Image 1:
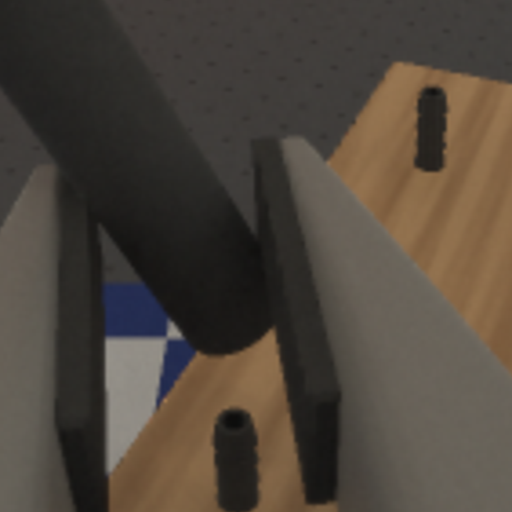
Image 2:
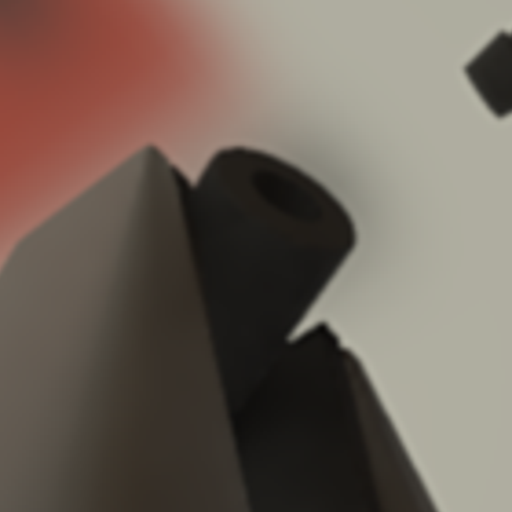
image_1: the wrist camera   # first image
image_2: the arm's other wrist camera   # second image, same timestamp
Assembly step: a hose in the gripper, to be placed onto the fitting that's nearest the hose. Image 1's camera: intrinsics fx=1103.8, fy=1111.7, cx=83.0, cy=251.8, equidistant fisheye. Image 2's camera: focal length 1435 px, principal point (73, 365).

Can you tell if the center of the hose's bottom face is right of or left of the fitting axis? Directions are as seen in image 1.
right
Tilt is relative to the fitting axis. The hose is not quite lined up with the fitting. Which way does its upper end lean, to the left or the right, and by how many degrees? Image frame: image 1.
To the left, 23°
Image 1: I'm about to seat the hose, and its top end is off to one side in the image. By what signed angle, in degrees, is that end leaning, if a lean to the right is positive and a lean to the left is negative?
-23°
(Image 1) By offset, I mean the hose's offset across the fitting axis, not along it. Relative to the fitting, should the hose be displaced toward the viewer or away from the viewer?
Toward the viewer
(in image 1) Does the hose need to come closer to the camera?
Yes.
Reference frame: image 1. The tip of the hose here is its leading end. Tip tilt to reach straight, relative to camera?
3° toward the camera.
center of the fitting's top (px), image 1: (234, 421)
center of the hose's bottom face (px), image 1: (236, 313)
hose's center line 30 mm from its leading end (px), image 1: (66, 64)
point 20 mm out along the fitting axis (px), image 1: (223, 263)
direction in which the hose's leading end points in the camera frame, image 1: [0.51, 0.66, 0.55]
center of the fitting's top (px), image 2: (481, 93)
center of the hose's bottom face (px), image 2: (286, 195)
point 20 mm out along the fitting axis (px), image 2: (204, 283)
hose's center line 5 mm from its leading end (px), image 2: (245, 257)
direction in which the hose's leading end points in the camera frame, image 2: [0.44, -0.72, -0.54]
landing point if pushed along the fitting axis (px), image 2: (467, 70)
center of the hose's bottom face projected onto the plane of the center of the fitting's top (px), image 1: (241, 409)
